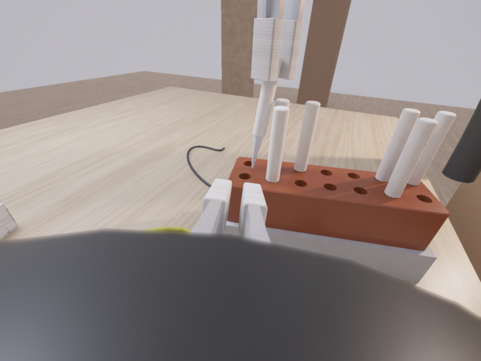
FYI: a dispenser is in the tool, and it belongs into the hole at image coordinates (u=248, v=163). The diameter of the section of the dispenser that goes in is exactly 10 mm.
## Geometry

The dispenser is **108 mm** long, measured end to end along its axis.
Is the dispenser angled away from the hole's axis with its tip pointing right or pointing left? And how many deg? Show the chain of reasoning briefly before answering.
Tip at (252, 167)
50 mm back along its center line: (261, 122)
If it were straight, that would be at (255, 123)
The difference has a component of 6.1 px right
At about 1.02 px/mm, that's 6.1 / 1.02 = 6.0 mm
Its rear end leans asin(6.0 / 50) = 7° that way, so its tip points left
=> left, 7 deg
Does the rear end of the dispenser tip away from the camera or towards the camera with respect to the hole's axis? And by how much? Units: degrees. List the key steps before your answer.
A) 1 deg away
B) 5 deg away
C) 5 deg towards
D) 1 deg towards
If it were straight, the dispenser would be seen about 61° from end-on
It's seen about 66° from end-on
Its rear end leans 66 - 61 = 5° away from the camera, so its tip points towards the camera
=> B
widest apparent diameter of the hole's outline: 11 px
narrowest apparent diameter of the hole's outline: 5 px
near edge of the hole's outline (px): (248, 166)
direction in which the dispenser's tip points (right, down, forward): [-0.16, 0.87, 0.47]
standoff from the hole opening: 0.3 mm
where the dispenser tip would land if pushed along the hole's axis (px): (252, 168)
